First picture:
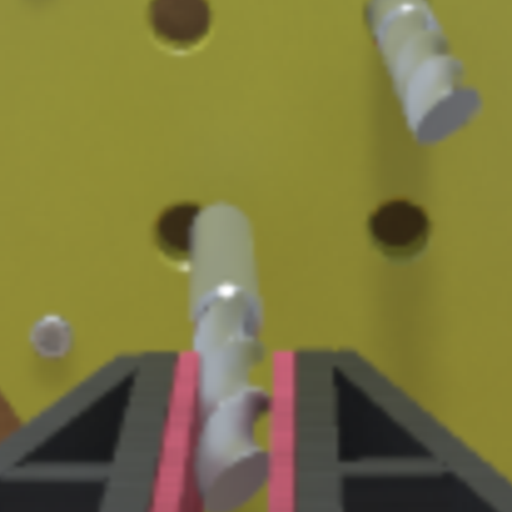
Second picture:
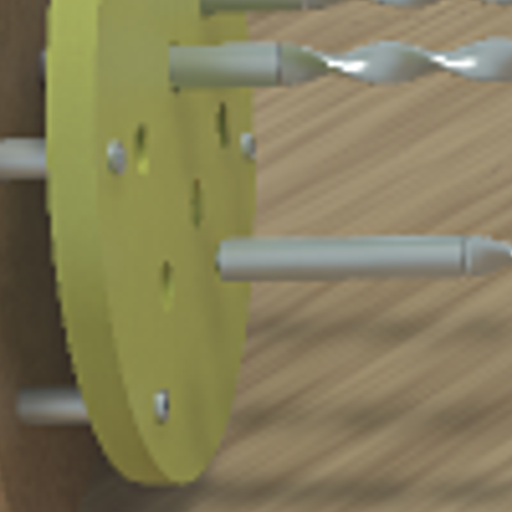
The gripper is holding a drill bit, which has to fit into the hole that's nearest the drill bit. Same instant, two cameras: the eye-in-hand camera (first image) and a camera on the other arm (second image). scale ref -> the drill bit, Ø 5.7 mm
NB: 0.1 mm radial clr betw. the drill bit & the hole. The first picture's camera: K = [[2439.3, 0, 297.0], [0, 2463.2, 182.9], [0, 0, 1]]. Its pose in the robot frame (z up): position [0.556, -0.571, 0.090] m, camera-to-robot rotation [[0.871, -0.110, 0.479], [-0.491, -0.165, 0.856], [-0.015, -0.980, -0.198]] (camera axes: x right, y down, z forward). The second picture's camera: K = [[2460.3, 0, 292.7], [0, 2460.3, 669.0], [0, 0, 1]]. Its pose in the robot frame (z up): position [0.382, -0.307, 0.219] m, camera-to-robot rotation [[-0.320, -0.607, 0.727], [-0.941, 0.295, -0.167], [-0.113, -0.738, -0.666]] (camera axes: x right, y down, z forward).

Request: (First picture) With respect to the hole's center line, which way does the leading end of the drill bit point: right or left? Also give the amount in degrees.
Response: Left, 1°
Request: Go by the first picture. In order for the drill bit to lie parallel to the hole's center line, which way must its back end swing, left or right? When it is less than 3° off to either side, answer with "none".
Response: none
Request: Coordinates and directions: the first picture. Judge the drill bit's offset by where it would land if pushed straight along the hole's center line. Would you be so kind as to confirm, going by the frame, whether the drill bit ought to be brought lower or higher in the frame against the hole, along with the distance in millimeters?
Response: Lower, 1.8 mm
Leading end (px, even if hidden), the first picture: (221, 232)
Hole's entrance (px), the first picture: (185, 235)
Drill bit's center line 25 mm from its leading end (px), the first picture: (225, 296)
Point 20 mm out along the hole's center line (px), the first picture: (180, 284)
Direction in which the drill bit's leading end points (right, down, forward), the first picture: [-0.05, -0.20, 0.98]
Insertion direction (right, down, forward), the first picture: [-0.02, -0.20, 0.98]
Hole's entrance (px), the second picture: (166, 287)
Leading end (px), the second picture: (219, 261)
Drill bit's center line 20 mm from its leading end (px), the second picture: (365, 258)
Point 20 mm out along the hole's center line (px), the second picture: (312, 286)
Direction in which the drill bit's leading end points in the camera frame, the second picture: [-0.98, -0.01, 0.18]
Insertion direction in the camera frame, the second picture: [-0.98, -0.03, 0.20]
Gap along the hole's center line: 6.8 mm
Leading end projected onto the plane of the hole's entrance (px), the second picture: (170, 261)
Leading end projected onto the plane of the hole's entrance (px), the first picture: (221, 217)
